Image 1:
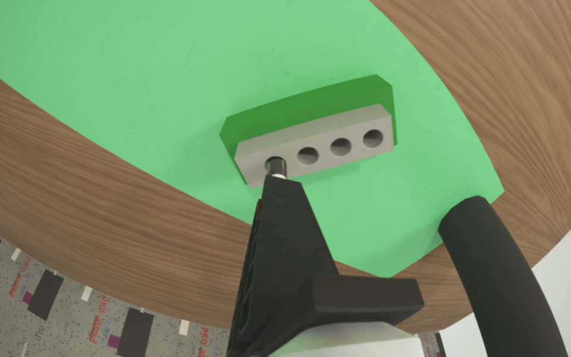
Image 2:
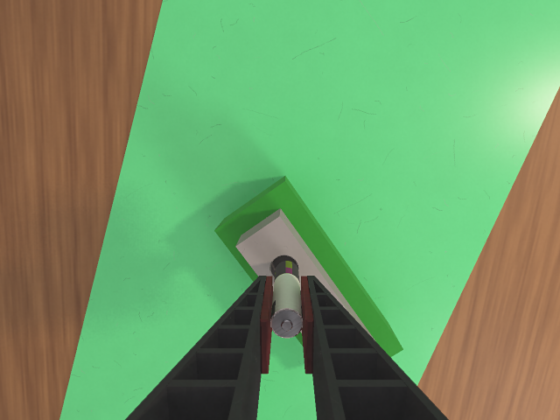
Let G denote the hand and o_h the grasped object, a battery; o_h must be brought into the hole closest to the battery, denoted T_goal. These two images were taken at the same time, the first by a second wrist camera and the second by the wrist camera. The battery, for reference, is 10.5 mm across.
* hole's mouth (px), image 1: (275, 165)
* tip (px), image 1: (277, 165)
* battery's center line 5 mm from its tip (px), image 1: (277, 170)
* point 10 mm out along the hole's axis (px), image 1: (275, 176)
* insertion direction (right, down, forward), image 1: [-0.02, -0.62, 0.79]
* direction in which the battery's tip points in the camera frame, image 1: [-0.02, -0.62, 0.79]
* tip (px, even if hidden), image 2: (286, 271)
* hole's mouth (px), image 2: (284, 268)
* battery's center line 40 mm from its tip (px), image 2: (286, 317)
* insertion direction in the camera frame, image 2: [0.00, -0.19, 0.98]
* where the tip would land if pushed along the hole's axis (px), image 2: (286, 270)
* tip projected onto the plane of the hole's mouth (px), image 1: (277, 164)
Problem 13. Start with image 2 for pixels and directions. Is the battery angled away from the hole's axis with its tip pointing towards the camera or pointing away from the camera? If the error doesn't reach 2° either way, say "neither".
neither
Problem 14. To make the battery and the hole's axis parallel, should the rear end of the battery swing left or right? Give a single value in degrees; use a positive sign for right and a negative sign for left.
0
